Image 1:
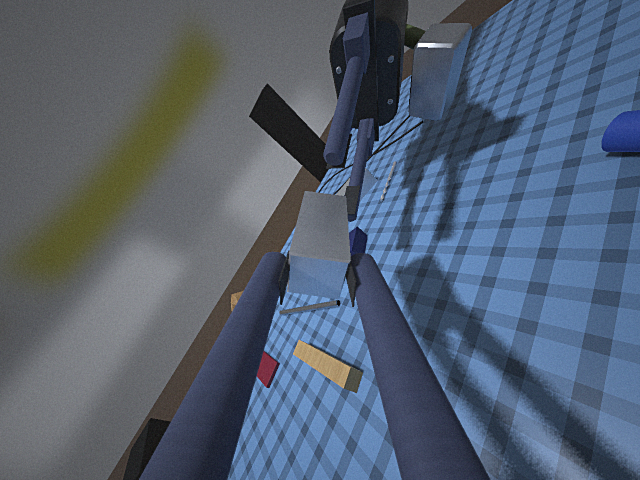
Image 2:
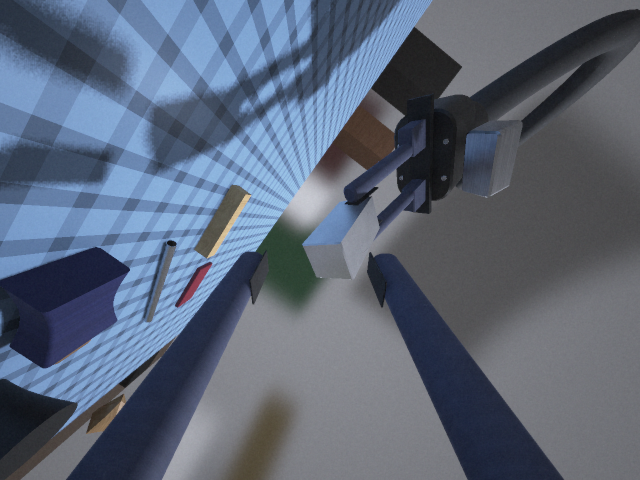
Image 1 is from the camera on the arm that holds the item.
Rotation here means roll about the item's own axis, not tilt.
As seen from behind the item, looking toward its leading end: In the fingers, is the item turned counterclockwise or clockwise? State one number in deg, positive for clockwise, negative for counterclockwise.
6
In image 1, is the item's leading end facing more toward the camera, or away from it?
away
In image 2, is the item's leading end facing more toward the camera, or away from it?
toward
